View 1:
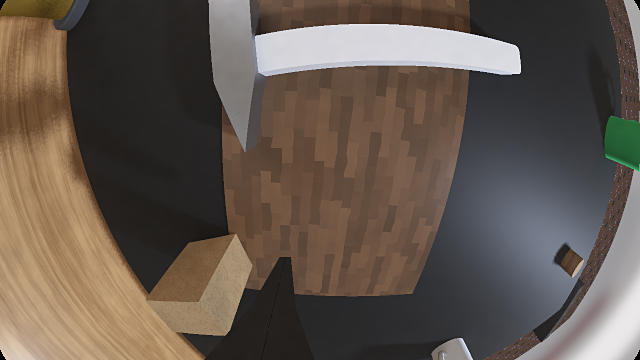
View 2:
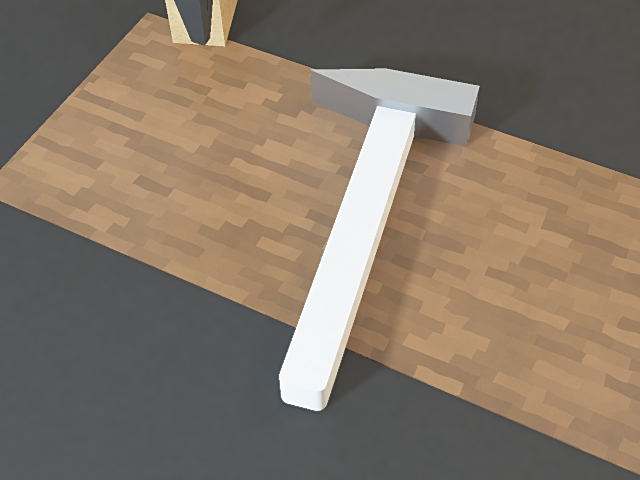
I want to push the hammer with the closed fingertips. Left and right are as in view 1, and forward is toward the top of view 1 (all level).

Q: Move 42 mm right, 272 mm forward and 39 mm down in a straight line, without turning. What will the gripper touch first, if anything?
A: Nothing
